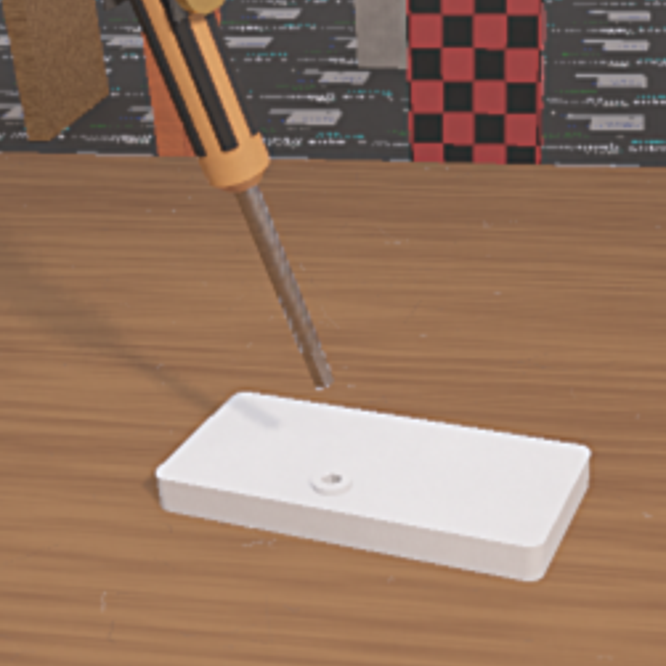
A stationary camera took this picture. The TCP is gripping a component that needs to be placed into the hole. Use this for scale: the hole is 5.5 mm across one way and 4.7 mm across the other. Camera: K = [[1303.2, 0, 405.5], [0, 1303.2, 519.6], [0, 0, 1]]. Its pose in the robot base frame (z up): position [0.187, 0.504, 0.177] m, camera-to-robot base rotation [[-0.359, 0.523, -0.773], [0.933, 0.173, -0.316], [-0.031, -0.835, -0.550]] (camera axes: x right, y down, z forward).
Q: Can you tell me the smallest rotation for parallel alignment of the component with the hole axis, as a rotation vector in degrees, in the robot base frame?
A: [-12, -10, 0]
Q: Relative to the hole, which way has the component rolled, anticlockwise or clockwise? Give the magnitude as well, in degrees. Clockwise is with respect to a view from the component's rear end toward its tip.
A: Can't tell exactly from this view: probably between 19° clockwise and 36° anticlockwise. I'd look again from closer, or from another side.
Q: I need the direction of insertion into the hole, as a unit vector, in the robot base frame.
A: [0.00, 0.00, -1.00]
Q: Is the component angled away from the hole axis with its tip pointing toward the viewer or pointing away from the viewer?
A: Away
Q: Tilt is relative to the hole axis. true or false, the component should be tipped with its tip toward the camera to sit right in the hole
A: true
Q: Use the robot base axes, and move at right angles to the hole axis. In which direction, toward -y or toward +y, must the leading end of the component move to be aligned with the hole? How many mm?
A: 0.0 mm
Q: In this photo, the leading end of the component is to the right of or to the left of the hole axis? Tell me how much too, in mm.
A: 0.0 mm
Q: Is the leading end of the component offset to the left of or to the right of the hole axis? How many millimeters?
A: 0.0 mm
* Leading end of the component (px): [324, 383]
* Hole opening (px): [331, 478]
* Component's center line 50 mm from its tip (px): [246, 189]
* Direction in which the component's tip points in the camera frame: [0.29, 0.75, 0.59]
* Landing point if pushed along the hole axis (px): [331, 478]
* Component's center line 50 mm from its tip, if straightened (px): [309, 172]
